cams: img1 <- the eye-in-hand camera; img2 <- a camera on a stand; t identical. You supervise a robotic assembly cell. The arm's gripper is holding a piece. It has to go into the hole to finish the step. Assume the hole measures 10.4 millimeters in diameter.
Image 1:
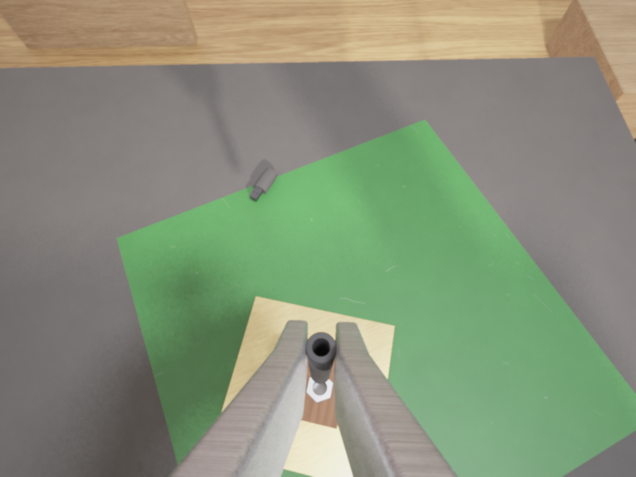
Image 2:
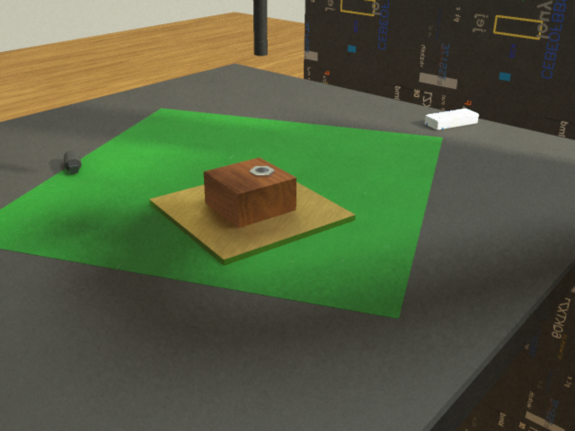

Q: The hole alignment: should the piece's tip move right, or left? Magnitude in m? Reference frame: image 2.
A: 0.0000 m
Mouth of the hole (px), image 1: (319,387)
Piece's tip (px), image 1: (320,373)
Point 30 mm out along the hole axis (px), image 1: (319,383)
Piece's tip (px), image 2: (260,54)
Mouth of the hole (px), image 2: (261,170)
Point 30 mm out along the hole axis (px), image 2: (261,132)
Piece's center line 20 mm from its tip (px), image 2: (260,25)
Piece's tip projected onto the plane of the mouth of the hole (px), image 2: (261,170)
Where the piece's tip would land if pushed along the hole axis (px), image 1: (319,387)
